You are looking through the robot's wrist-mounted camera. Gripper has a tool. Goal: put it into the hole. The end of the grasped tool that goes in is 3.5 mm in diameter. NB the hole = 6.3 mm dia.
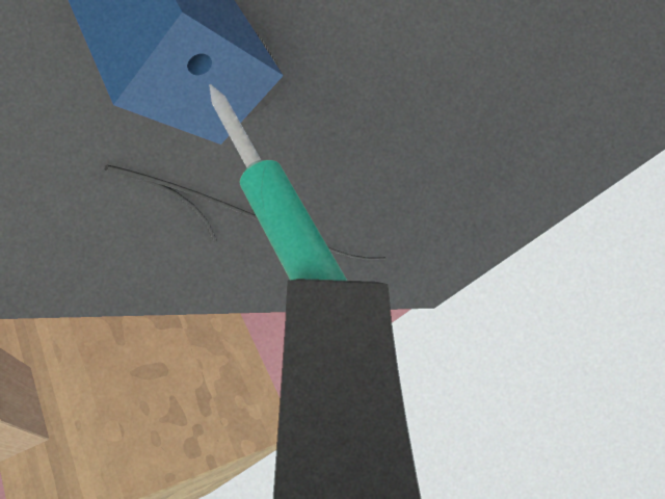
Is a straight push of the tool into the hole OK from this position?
Yes. It's lined up and straight, so guide it straight in.
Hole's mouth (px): (199, 64)
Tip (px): (210, 85)
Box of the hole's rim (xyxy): [187, 53, 212, 75]
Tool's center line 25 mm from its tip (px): (253, 162)
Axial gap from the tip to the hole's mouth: 8.4 mm
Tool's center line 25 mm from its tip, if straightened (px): (253, 162)
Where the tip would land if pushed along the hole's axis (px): (197, 62)
